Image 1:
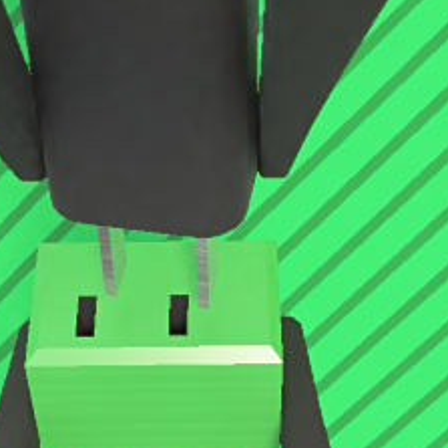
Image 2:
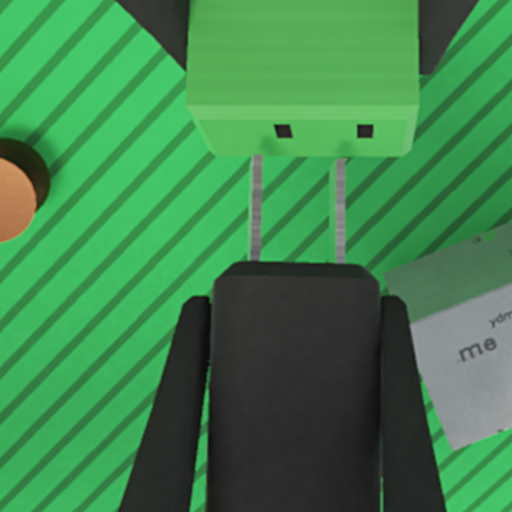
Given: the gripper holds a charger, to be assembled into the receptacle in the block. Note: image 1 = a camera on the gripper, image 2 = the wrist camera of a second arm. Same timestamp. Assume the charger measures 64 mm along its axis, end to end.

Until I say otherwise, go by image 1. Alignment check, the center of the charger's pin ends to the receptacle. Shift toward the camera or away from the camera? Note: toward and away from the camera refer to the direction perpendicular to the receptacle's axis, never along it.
Toward

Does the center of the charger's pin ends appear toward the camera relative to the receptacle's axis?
No

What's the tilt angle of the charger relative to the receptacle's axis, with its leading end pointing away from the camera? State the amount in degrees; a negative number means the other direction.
-1

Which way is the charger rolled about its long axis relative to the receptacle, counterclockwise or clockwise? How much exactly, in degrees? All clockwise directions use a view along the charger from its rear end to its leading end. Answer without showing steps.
Clockwise, 11°

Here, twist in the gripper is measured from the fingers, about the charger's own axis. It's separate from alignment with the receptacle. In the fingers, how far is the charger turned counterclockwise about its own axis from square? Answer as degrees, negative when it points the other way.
-11

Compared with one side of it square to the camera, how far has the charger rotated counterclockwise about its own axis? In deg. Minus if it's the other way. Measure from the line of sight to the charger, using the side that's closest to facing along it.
-15
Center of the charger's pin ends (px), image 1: (162, 287)
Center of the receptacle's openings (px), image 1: (132, 315)
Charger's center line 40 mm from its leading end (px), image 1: (145, 45)
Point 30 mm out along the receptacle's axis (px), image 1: (116, 152)
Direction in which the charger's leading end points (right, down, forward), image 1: [0.01, 0.64, 0.77]
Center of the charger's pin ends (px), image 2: (297, 160)
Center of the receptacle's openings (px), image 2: (324, 131)
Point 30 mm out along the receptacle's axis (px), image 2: (322, 325)
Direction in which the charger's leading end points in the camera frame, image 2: [0.00, -0.97, 0.23]
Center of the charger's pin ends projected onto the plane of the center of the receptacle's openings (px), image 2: (297, 134)
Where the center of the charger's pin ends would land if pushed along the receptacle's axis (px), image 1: (163, 307)

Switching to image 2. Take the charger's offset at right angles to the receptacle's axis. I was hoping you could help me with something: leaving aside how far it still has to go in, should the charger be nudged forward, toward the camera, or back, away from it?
forward

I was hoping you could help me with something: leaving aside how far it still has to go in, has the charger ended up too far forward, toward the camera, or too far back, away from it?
back
